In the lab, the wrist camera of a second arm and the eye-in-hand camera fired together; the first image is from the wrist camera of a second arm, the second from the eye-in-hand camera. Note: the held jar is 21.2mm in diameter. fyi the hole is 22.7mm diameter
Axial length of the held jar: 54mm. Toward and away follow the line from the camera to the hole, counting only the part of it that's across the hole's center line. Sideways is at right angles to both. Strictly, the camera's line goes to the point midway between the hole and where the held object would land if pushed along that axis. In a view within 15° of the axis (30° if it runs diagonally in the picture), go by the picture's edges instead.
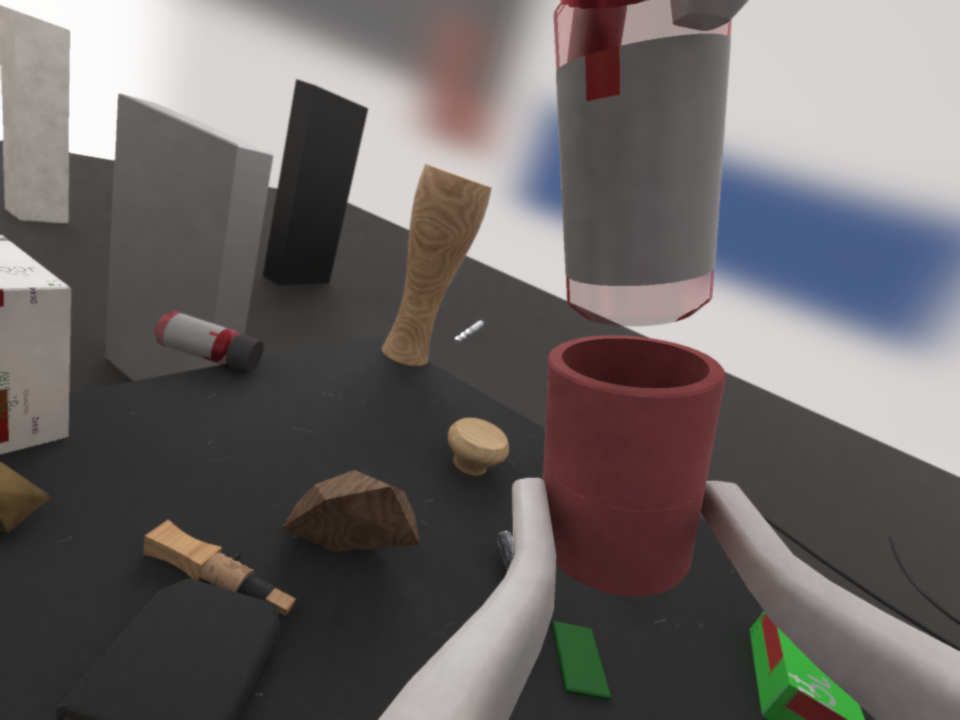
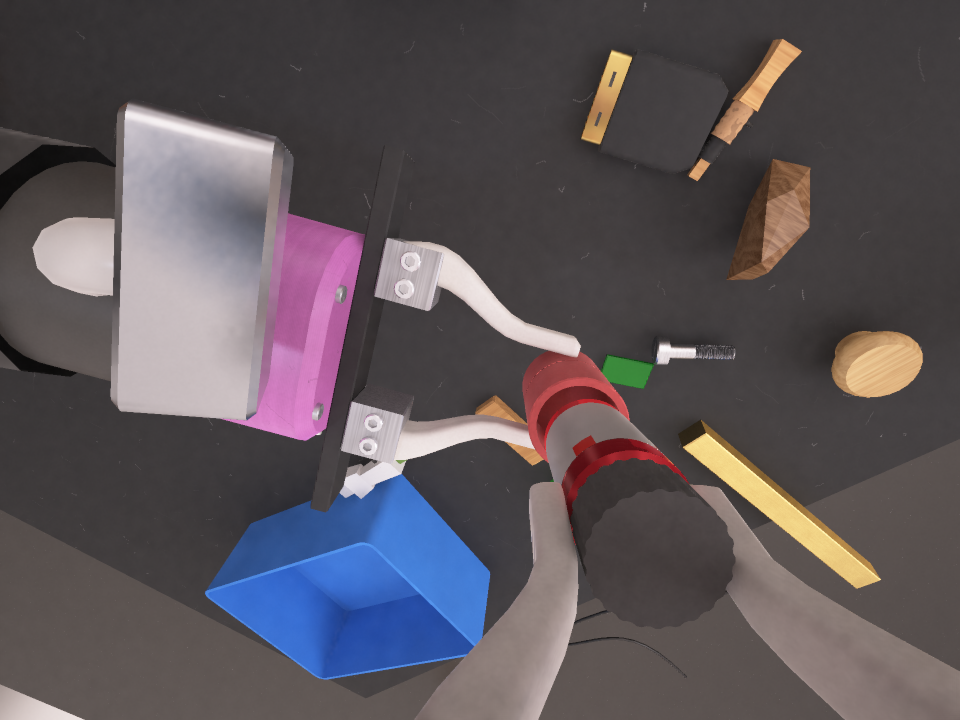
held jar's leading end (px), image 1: (636, 308)
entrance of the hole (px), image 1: (632, 359)
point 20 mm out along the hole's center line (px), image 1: (646, 232)
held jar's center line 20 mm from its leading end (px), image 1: (637, 172)
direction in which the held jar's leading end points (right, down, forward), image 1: [0.12, 0.92, 0.36]
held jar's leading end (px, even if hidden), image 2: (585, 438)
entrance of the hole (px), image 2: (578, 426)
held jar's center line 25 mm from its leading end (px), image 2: (608, 476)
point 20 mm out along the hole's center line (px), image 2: (593, 459)
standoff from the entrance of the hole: 8.4 mm
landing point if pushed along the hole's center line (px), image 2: (580, 425)
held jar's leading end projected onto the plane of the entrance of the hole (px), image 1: (630, 358)

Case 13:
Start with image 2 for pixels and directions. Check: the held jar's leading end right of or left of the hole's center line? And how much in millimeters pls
0.4 mm right

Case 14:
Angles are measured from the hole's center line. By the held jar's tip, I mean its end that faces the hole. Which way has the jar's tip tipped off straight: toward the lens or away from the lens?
Away from the lens, by 6°.

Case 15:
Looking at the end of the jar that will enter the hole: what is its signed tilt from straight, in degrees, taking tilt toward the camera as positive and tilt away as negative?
-6°
